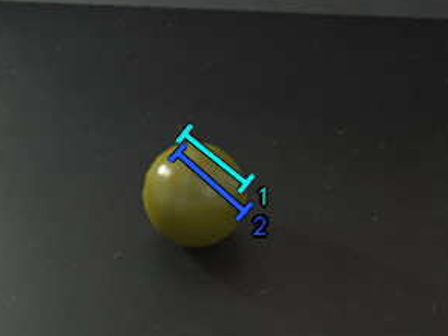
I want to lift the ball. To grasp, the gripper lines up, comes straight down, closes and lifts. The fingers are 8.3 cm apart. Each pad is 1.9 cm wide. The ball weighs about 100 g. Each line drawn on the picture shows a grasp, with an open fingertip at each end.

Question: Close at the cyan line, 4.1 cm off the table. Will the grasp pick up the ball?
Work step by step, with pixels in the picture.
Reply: Open fingertips: (184, 133) and (246, 183)
Way in: a finger hits the ball at (236, 169).
Answer: No.
